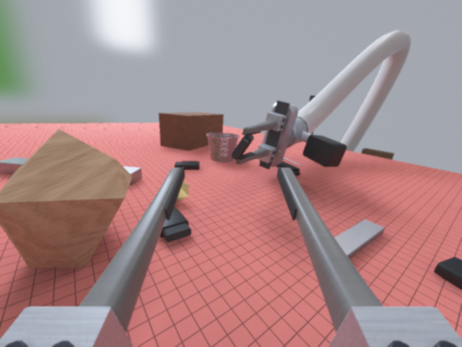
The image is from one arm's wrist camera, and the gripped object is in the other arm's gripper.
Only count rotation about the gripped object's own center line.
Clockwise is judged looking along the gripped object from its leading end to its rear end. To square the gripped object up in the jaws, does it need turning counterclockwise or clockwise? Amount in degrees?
21° counterclockwise
